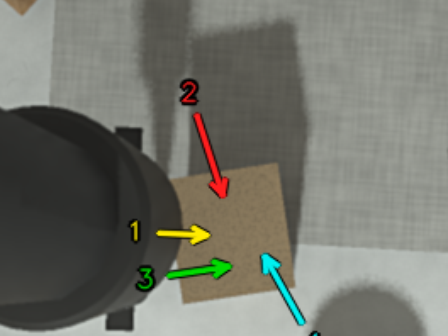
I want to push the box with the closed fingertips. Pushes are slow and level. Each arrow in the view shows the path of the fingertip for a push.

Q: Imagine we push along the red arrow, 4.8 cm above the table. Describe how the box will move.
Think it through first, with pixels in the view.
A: The push goes from (196, 115) to (222, 194).
In the view, it goes mostly down.
The center of mass is at (235, 235).
The push's line passes through the center of mass.
Pushing down, through the center of mass, slides it with almost no turn.
Answer: It slides along with almost no turn.
